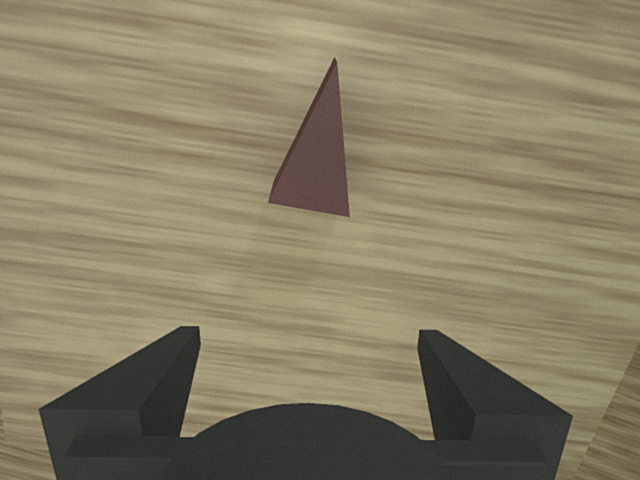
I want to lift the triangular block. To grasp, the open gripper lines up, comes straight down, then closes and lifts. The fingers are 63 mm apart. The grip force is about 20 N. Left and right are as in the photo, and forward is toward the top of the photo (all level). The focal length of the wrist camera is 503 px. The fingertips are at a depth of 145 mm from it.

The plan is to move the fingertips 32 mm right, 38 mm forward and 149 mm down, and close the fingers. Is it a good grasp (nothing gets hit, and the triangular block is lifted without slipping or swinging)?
No.

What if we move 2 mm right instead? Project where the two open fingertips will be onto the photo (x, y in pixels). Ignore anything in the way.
(208, 336) and (426, 339)

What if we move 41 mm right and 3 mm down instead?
(342, 329) and (554, 332)

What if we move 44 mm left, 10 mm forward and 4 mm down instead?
(47, 296) and (267, 300)

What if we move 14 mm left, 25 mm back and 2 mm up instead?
(161, 407) and (368, 410)

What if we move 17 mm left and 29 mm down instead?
(167, 286) and (352, 289)

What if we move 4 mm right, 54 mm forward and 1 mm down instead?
(195, 148) and (449, 153)

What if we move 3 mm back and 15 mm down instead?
(211, 316) and (408, 319)

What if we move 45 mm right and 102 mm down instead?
(339, 211) and (471, 213)
